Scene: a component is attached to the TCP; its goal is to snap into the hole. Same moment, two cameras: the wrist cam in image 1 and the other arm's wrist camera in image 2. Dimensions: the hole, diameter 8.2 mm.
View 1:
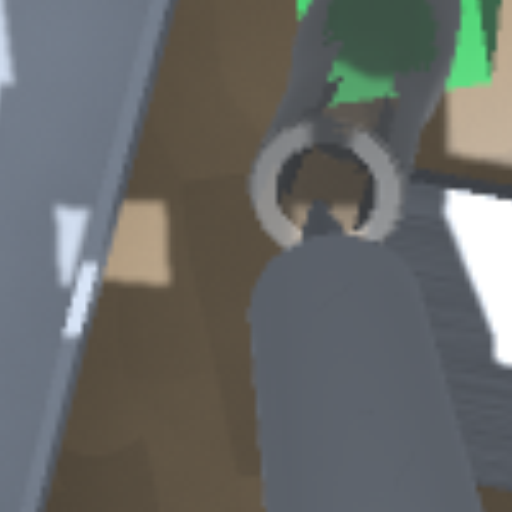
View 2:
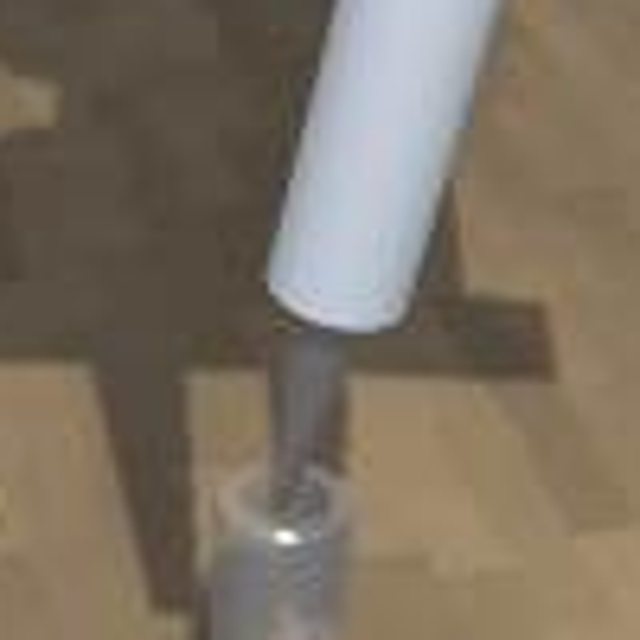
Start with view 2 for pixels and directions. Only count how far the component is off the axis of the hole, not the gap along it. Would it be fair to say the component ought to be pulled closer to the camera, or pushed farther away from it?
pushed
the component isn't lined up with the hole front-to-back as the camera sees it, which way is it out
forward, toward the camera
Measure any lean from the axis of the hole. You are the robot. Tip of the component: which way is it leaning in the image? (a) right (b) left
b
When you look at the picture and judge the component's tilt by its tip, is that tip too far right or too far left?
The tip is too far left.
